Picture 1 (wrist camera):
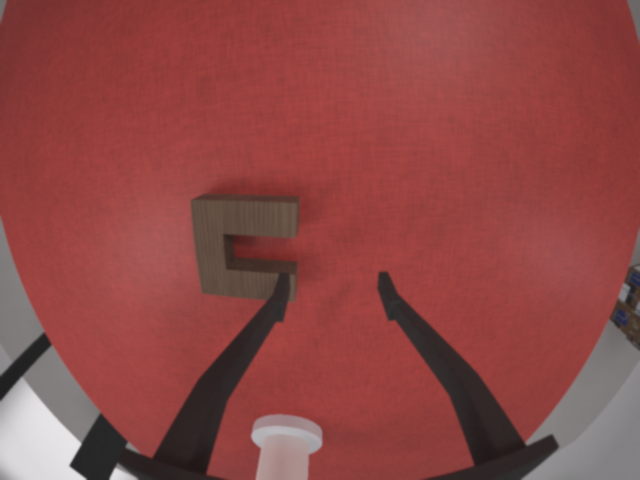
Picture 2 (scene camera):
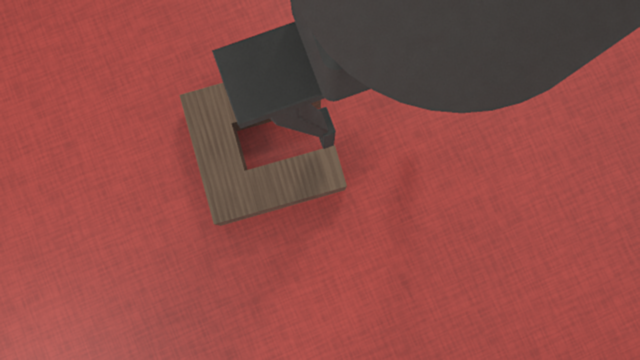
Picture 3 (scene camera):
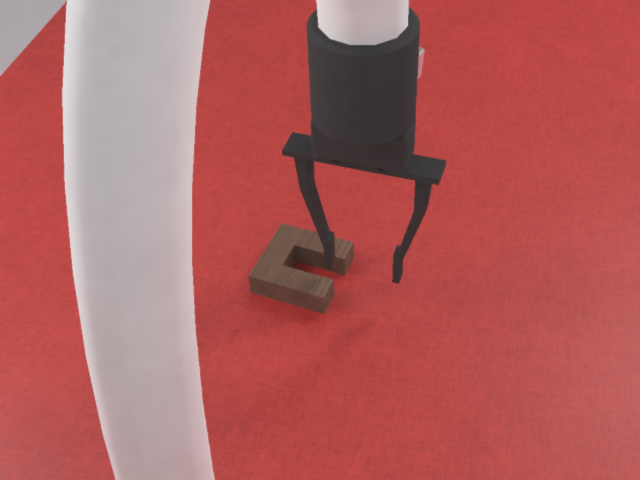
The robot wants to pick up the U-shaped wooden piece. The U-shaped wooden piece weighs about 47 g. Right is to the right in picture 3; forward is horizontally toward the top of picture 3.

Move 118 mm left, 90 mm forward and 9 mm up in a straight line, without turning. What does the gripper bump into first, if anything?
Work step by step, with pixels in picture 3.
Path of the gripper's tip: (363, 270) to (229, 194)
Height above the table: 36 mm to 46 mm
Nothing is in the way.
Answer: Nothing
